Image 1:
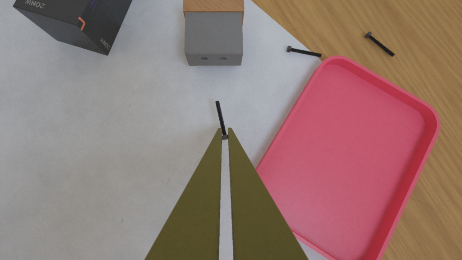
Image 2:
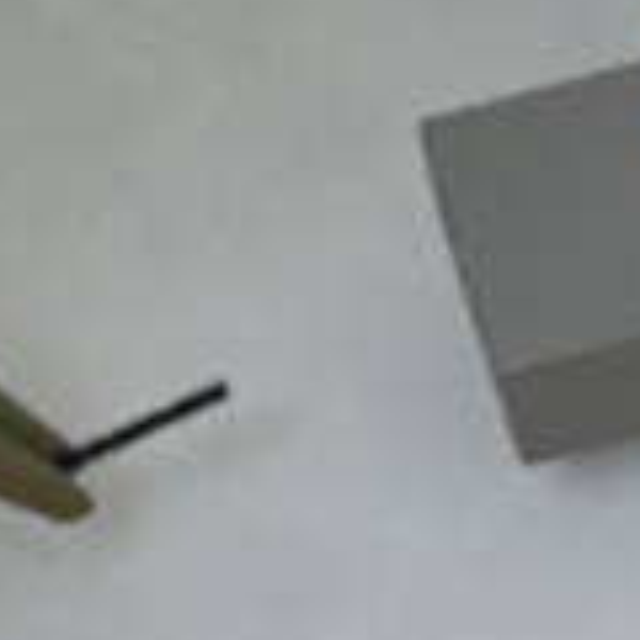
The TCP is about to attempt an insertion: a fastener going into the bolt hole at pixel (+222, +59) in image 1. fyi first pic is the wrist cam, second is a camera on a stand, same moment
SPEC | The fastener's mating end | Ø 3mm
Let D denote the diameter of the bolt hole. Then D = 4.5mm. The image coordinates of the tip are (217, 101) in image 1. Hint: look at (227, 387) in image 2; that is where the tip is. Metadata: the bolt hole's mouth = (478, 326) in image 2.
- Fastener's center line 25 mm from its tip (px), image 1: (225, 136)
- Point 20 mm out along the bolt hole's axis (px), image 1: (223, 87)
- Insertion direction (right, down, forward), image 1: [-0.01, -0.98, 0.18]
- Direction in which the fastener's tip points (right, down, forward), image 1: [-0.22, -0.96, 0.16]
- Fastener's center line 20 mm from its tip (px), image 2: (64, 464)
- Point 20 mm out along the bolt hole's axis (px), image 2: (304, 374)
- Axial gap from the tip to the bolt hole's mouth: 0.0286 m
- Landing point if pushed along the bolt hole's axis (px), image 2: (474, 319)
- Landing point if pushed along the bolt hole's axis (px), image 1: (217, 62)
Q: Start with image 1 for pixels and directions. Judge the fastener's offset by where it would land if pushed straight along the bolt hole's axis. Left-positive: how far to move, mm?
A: -4.0 mm
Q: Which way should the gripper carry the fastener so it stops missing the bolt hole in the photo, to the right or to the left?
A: It should carry it to the right.
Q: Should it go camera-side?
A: Yes.
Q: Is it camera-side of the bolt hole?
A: No.
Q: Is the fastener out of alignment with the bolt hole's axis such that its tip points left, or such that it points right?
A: Left
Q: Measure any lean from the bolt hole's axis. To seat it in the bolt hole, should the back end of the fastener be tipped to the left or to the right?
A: left
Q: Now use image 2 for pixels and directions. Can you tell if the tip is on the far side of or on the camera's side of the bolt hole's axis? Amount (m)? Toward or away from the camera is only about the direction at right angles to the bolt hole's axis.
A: Far side, 0.0057 m
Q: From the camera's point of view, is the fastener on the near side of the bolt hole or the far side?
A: The far side.
